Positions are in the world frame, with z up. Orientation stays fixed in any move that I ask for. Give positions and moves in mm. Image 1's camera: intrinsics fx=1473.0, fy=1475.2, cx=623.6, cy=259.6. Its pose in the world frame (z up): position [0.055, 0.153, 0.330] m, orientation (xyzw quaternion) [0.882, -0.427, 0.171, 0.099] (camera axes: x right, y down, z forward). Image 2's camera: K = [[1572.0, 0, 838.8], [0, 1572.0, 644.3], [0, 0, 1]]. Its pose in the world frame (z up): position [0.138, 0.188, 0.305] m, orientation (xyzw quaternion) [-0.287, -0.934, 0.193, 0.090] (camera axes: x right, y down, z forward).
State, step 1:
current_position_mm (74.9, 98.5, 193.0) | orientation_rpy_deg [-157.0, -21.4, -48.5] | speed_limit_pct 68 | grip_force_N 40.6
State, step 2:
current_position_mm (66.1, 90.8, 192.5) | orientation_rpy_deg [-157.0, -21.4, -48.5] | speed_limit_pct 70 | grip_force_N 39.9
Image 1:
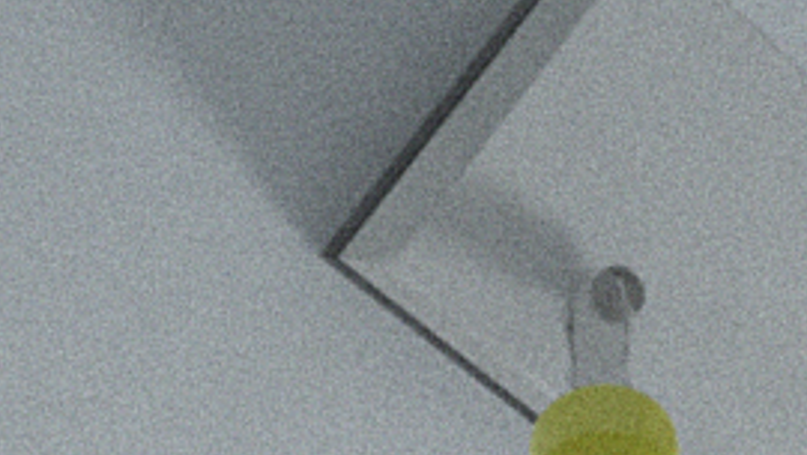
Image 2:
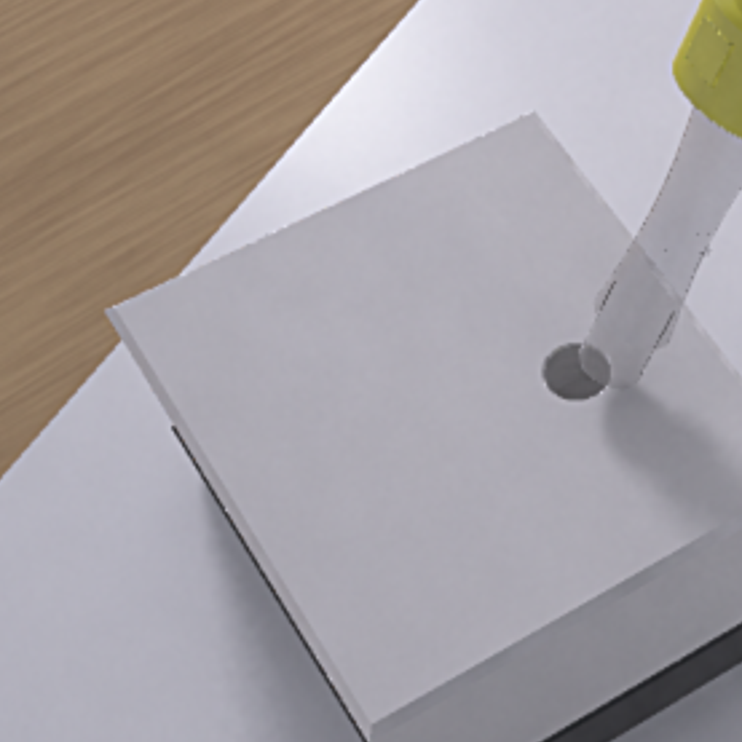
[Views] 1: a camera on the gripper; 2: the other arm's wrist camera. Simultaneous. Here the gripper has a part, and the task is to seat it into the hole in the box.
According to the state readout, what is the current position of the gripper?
(66.1, 90.8, 192.5)
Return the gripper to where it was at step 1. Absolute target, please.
(74.9, 98.5, 193.0)
